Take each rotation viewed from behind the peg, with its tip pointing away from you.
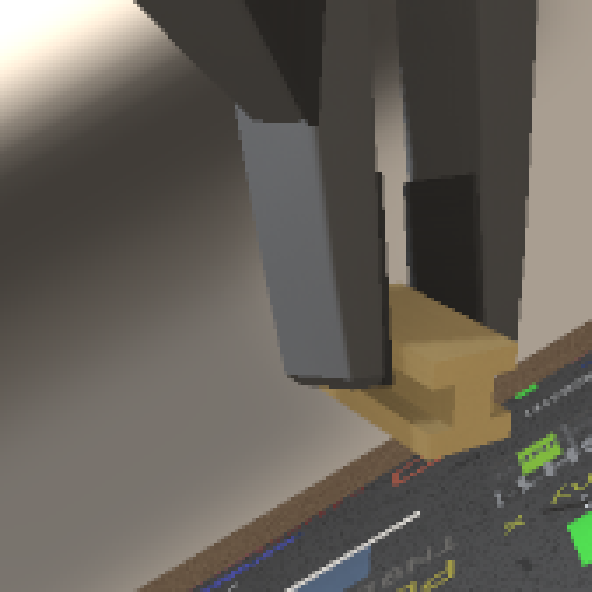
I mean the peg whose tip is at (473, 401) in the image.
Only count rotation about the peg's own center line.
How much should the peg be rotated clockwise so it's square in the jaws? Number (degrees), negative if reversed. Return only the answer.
-6
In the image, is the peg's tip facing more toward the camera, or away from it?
toward
